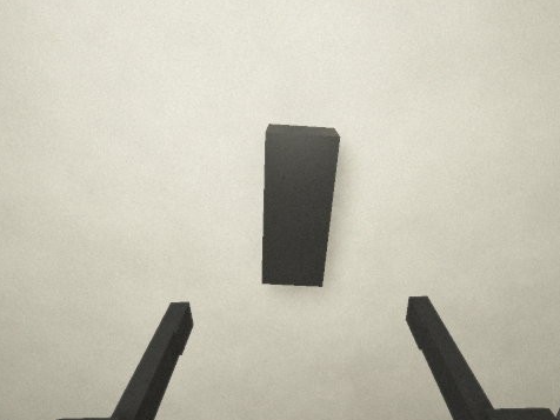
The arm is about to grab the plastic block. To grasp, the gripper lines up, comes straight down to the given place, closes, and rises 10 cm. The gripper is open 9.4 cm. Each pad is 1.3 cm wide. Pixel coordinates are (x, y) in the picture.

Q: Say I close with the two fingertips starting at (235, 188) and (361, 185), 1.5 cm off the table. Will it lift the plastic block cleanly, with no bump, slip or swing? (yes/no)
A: yes
